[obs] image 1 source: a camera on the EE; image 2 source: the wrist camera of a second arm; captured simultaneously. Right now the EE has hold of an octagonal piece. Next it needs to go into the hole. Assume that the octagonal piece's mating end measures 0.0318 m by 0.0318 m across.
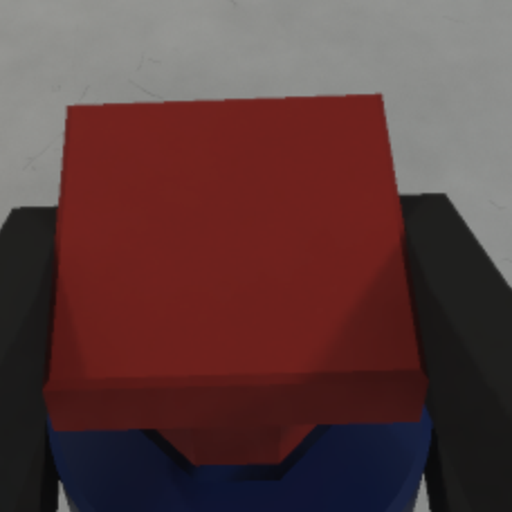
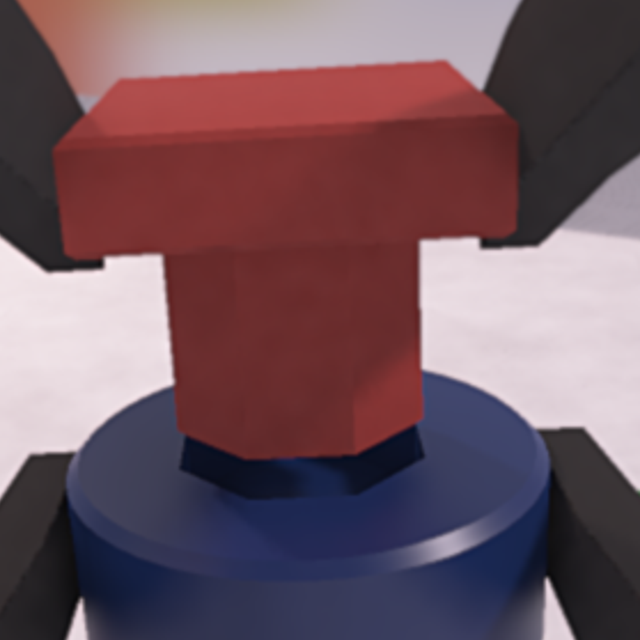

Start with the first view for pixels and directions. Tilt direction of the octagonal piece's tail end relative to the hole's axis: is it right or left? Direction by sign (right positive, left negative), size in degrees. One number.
0
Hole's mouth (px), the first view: [234, 388]
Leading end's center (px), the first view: [233, 372]
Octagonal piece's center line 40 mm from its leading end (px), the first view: [228, 230]
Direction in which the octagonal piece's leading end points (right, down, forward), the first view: [0.06, 0.67, 0.74]
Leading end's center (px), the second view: [298, 404]
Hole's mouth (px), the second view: [300, 441]
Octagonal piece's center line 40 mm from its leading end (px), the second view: [283, 106]
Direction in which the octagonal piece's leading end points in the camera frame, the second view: [0.06, 0.94, 0.34]
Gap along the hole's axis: 5.5 mm
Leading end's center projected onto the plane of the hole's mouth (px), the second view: [300, 441]
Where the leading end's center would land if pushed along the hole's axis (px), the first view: [234, 388]
